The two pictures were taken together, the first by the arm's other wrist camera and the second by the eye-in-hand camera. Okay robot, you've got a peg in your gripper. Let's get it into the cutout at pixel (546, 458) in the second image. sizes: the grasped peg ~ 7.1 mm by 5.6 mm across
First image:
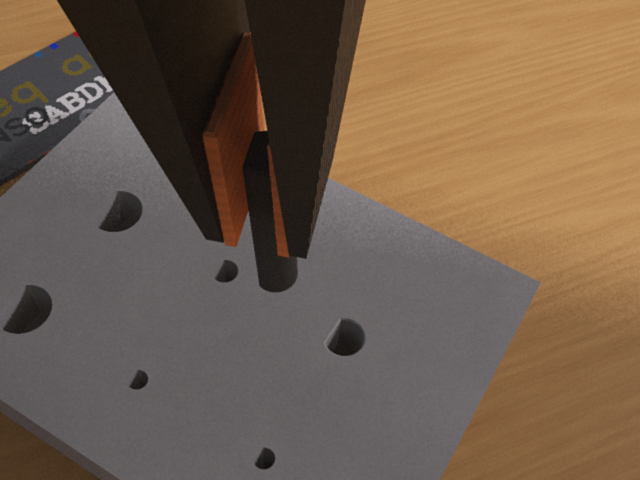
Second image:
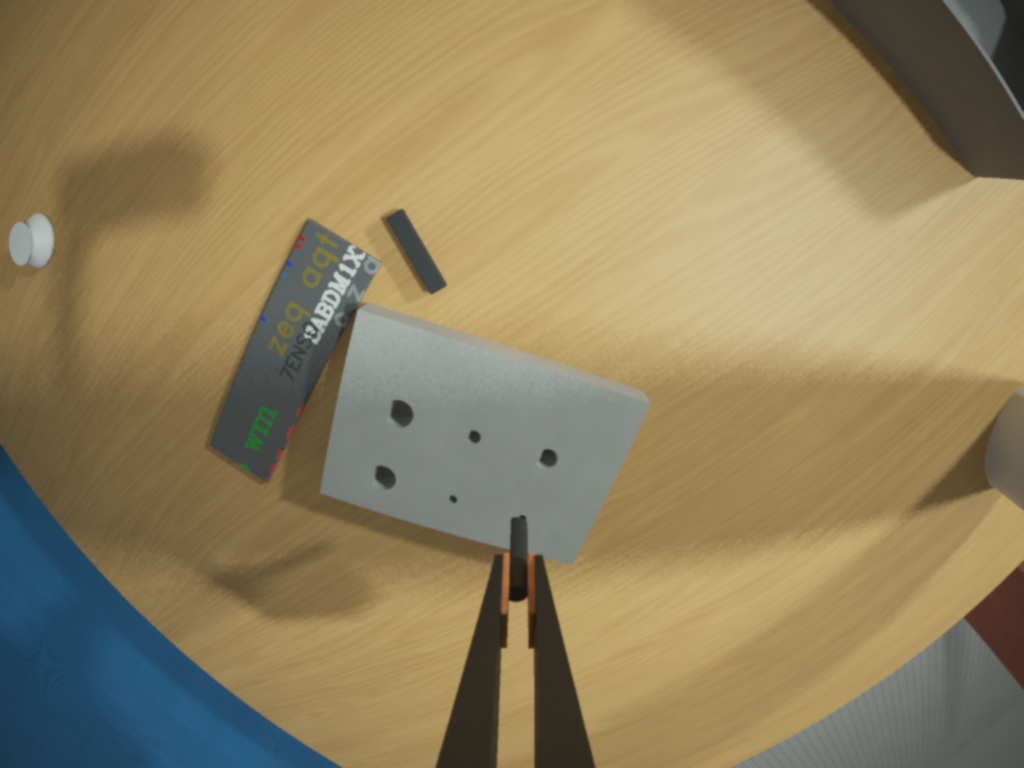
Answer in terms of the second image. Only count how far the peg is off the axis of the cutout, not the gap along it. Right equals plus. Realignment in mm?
12 mm

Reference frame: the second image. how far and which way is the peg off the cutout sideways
12 mm left

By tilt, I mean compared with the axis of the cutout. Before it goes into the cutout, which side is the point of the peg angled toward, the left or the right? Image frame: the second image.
It's angled toward the right.

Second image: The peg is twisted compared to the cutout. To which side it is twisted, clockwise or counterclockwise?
Counterclockwise

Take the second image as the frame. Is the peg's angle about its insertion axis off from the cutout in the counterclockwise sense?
Yes.

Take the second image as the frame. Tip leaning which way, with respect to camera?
Toward the camera.

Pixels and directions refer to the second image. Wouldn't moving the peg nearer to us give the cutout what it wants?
Yes

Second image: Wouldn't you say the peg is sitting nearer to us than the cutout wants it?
No
